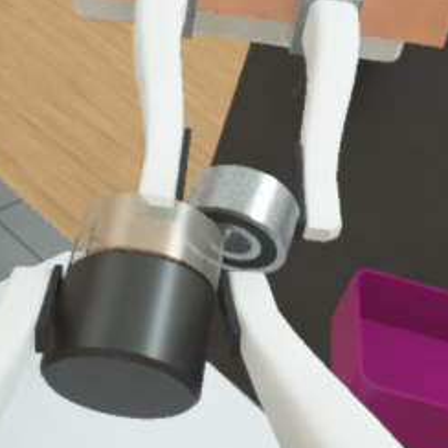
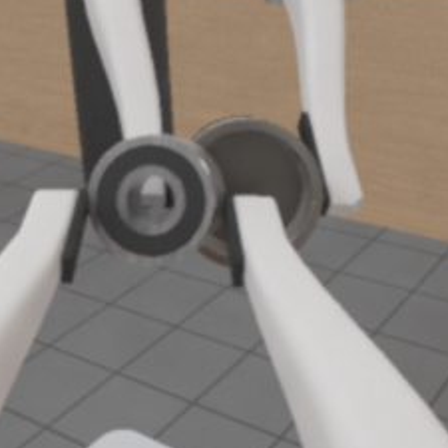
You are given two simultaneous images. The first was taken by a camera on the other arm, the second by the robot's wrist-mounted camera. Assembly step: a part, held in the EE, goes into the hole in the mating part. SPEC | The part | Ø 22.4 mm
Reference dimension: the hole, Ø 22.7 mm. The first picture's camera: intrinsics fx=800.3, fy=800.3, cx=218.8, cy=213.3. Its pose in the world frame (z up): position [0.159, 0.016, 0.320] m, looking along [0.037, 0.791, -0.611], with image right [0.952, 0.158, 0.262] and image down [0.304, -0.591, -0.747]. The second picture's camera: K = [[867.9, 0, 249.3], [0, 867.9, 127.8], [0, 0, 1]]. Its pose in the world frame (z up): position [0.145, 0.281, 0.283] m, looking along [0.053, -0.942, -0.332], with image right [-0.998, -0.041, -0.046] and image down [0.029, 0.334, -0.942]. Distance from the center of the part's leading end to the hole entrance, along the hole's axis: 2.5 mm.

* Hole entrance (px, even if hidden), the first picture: (152, 236)
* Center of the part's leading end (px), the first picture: (230, 241)
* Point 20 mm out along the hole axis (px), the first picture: (169, 156)
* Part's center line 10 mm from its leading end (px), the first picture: (245, 201)
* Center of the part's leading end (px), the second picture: (164, 196)
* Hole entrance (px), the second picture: (247, 194)
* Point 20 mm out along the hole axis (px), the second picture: (253, 208)
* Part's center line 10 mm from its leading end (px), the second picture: (151, 200)
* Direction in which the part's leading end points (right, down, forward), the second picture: [0.12, 0.01, 0.99]
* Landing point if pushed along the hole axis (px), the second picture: (164, 194)
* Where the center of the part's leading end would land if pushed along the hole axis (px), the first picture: (229, 252)
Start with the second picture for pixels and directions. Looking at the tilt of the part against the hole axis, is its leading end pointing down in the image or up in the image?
Down
